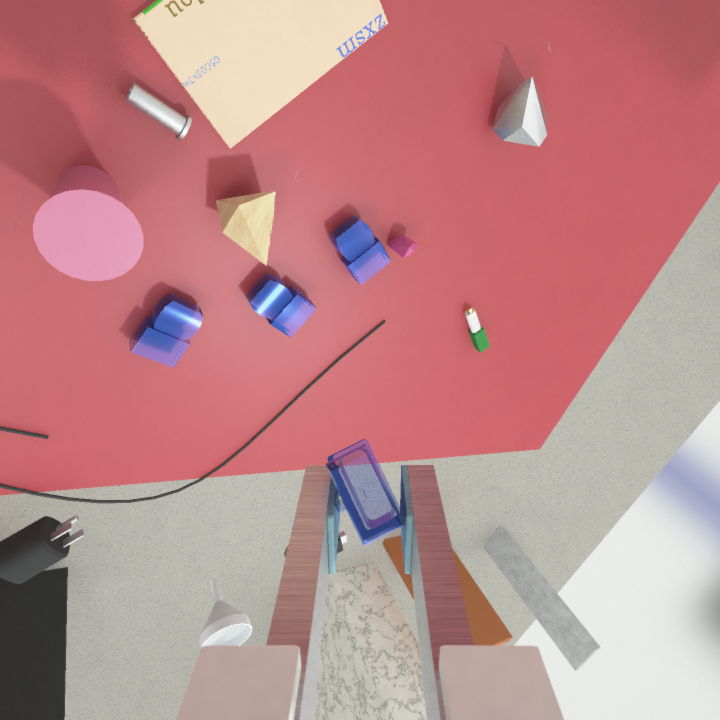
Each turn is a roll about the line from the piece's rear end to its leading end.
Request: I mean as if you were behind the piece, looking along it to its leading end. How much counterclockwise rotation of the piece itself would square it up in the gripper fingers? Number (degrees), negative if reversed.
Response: -26

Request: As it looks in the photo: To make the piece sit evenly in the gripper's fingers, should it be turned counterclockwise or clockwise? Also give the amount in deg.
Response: Clockwise, 26°

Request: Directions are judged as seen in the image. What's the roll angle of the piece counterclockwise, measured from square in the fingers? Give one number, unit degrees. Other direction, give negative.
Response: 26
